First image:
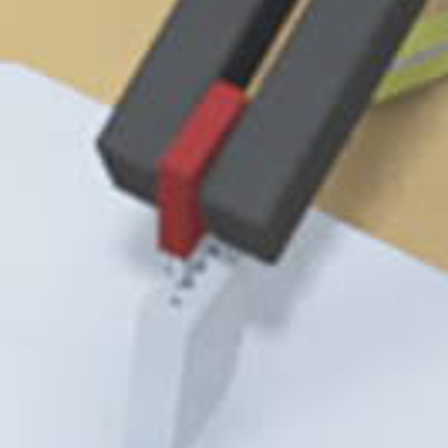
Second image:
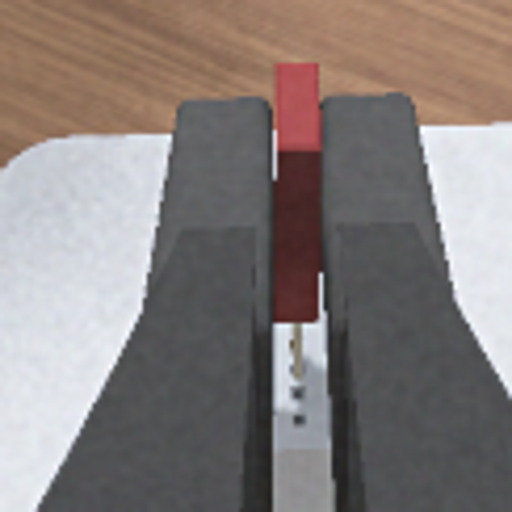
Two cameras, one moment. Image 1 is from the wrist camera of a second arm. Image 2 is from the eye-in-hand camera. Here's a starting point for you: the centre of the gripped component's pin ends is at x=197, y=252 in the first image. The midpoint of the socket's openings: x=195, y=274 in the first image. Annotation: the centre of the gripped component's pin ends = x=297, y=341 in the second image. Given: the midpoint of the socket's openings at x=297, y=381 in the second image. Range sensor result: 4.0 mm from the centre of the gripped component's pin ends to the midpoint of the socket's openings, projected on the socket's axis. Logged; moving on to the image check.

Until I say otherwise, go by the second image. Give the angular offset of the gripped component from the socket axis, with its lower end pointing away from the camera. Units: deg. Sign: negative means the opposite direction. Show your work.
Lower end at x=297, y=341
20 mm back along its center line: x=297, y=129
If it were straight, that would be at x=293, y=141
The difference has a component of 13.1 px further from the camera
At about 8.82 px/mm, that's 13.1 / 8.82 = 1.5 mm
Its back end leans asin(1.5 / 20) = 4° that way, so its lower end points nearer to the camera
Answer: -4
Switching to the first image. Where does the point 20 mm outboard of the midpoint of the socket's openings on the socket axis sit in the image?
x=211, y=157
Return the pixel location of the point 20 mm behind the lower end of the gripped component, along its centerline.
x=203, y=141
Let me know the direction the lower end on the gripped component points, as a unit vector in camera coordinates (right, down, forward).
[0.07, 0.48, 0.87]
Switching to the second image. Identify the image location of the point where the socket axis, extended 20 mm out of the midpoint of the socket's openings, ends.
x=293, y=184
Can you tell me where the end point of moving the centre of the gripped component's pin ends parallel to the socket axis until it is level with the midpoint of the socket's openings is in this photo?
x=297, y=380
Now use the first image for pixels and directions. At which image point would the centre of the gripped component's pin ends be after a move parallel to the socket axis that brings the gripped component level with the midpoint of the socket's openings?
x=194, y=275
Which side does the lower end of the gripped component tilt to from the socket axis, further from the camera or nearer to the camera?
Further
